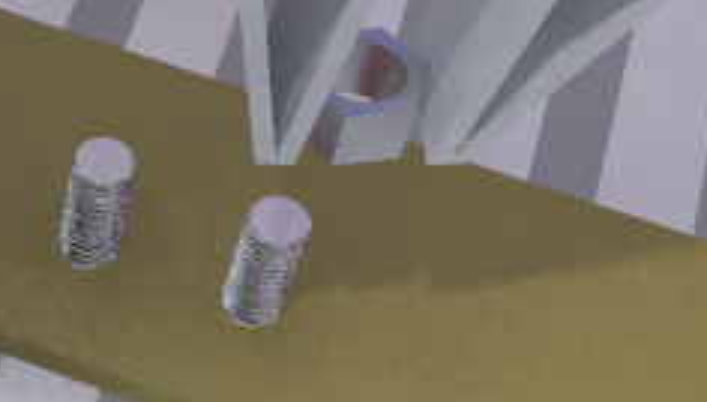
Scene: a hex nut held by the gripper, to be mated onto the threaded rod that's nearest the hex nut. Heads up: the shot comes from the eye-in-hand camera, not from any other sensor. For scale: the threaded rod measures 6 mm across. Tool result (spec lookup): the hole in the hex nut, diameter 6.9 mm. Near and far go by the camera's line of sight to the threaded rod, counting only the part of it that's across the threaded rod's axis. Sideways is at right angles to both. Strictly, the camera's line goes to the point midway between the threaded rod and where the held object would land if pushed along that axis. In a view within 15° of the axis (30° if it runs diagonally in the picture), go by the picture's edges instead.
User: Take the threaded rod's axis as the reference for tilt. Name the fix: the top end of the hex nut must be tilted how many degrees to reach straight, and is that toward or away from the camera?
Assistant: 4 degrees toward the camera
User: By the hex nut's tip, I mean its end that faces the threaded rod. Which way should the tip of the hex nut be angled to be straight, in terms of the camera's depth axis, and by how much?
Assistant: Away from the camera, 4°
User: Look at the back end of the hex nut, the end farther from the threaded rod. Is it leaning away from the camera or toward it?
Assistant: Away
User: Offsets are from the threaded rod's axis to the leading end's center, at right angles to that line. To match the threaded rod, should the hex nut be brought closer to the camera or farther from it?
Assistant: Farther
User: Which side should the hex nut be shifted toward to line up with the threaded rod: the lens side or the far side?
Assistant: the far side
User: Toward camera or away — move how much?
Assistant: 4.1 mm away from the camera.
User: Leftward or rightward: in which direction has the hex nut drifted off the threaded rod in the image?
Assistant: Rightward
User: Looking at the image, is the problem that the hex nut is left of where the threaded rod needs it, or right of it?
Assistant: It's right of it.
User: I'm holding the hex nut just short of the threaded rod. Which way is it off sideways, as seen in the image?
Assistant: Right.
